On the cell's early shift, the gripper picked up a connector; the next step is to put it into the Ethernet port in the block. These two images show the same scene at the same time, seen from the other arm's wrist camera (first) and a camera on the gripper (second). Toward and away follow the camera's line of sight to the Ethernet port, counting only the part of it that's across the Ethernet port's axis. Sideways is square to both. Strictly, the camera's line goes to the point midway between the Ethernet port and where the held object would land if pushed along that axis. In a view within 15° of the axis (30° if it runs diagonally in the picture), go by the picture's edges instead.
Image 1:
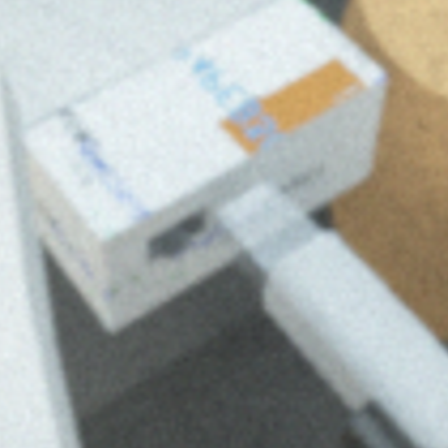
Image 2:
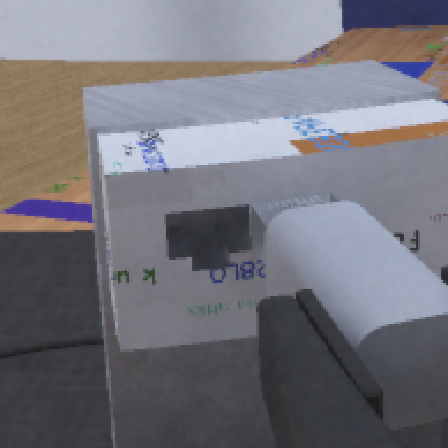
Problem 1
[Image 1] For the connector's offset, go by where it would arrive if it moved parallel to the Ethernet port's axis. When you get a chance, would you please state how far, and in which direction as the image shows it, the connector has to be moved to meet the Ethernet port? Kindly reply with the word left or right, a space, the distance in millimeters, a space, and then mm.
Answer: left 11.2 mm
